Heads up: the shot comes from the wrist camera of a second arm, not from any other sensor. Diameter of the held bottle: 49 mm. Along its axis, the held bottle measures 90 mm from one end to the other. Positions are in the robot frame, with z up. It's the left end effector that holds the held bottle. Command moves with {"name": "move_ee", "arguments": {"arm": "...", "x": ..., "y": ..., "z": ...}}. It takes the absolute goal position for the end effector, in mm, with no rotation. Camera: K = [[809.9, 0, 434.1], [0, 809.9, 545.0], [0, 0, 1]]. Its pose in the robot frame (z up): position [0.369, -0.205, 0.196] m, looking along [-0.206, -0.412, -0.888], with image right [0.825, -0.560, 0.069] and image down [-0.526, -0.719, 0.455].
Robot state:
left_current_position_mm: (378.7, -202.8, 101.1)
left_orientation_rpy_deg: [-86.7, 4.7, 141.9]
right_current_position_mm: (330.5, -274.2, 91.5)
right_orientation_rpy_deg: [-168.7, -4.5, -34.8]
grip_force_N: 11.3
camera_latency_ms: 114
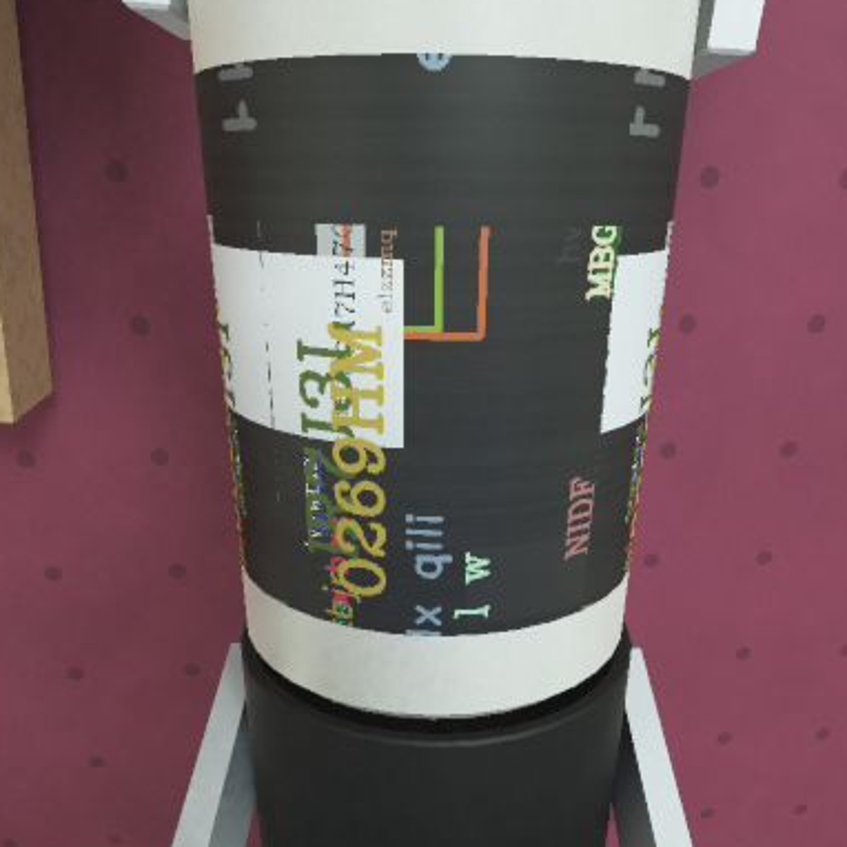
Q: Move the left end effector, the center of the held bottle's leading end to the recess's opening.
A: {"name": "move_ee", "arguments": {"arm": "left", "x": 377.2, "y": -206.0, "z": 96.9}}
